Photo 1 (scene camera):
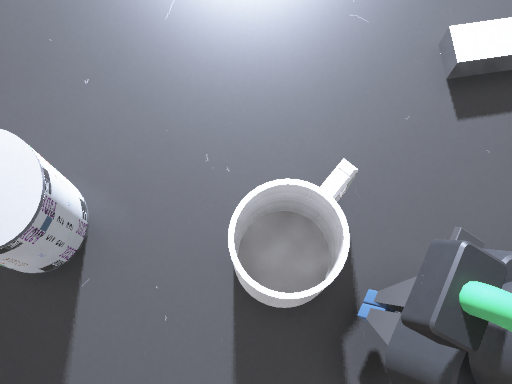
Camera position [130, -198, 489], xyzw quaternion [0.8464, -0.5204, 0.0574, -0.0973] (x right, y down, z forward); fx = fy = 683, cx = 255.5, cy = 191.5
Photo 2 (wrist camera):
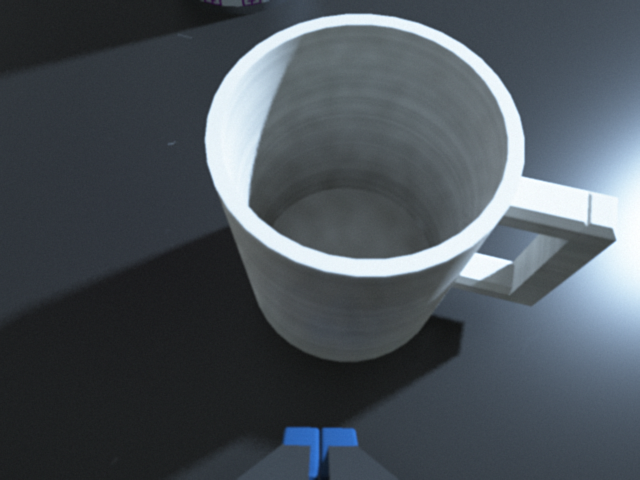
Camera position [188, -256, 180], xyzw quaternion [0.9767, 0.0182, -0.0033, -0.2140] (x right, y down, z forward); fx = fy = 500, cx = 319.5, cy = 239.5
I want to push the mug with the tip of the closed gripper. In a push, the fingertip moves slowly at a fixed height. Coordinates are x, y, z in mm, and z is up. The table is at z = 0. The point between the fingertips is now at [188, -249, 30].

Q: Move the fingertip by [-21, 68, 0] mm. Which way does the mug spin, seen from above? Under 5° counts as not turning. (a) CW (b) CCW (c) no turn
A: a
